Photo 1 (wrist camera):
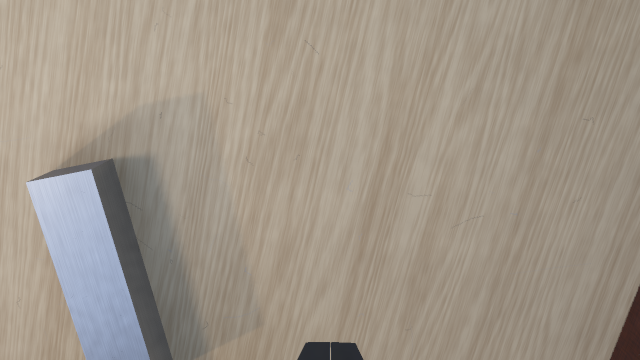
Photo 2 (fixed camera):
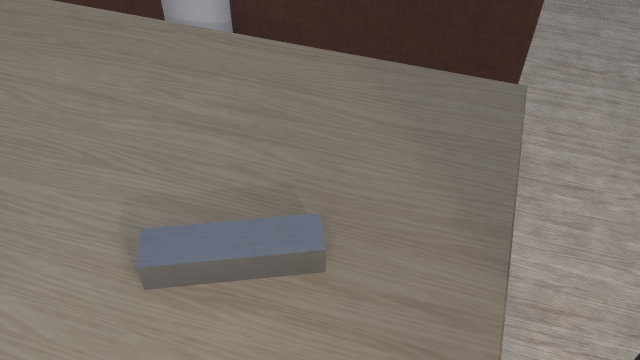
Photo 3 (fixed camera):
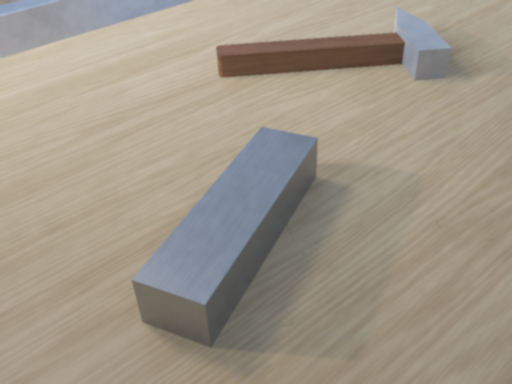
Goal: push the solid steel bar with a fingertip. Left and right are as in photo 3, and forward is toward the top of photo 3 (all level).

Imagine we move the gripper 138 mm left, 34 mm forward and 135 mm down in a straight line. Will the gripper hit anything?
No.
